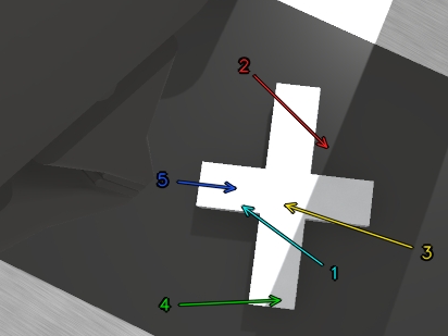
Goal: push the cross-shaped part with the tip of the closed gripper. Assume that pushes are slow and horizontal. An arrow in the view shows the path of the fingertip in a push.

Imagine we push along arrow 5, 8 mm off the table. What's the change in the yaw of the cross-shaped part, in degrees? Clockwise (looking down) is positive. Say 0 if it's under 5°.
0
